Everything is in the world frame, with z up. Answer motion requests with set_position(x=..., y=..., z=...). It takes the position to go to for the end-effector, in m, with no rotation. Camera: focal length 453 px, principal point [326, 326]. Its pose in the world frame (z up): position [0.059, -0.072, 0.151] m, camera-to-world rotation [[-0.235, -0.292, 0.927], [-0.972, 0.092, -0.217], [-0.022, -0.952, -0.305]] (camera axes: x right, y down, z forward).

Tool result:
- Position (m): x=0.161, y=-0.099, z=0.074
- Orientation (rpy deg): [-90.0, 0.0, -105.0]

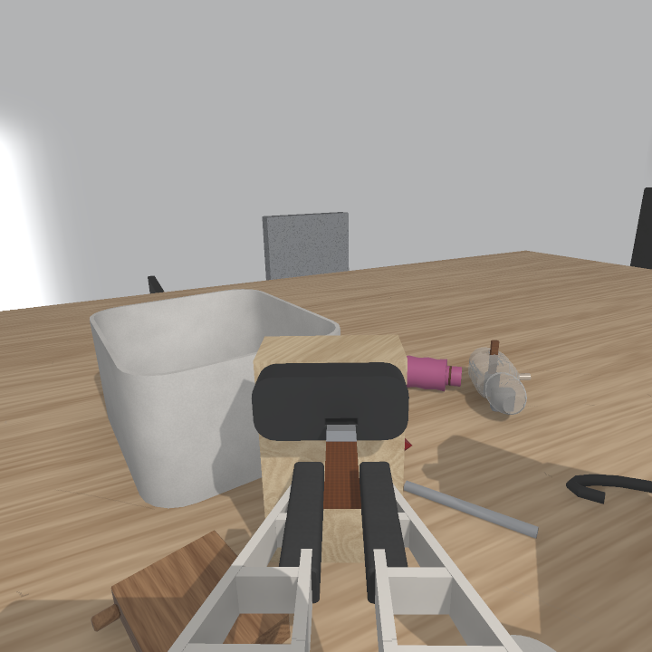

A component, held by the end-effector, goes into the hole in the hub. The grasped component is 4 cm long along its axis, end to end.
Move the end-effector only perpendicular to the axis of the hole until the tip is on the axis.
set_position(x=0.161, y=-0.099, z=0.075)
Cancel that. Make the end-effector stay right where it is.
set_position(x=0.161, y=-0.099, z=0.074)
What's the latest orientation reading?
[-90.0, 0.0, -105.0]
